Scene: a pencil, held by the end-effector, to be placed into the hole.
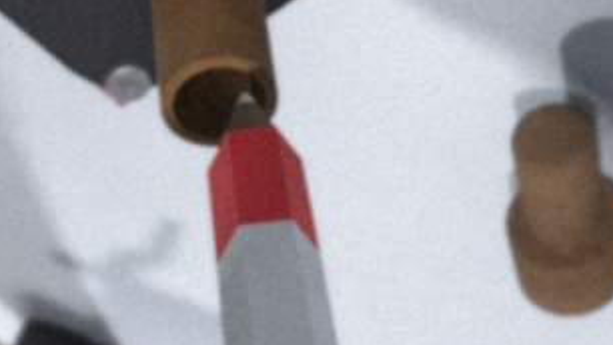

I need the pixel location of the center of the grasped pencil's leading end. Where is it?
(244, 96)
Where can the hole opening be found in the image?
(219, 103)
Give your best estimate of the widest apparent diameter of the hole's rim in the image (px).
94
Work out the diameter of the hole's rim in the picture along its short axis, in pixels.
70
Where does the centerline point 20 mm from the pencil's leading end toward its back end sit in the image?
(259, 201)
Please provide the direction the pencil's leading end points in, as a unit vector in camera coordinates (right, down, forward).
[-0.01, -0.65, 0.76]
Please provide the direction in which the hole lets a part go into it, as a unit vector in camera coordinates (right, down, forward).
[-0.04, -0.80, 0.60]
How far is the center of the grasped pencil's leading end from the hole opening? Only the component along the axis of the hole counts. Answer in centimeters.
0.14 cm
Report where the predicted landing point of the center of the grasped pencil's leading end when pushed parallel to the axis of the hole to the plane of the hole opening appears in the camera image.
(243, 87)
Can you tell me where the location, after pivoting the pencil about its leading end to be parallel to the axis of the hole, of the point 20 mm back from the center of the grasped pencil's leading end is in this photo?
(263, 236)
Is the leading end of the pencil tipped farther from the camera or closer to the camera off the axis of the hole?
Farther
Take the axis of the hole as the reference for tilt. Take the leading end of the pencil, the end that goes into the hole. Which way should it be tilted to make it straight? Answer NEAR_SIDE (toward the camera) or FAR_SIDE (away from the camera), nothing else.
NEAR_SIDE
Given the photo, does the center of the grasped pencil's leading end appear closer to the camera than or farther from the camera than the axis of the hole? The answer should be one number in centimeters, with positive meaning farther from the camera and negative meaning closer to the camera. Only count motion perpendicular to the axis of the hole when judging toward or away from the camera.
-0.17
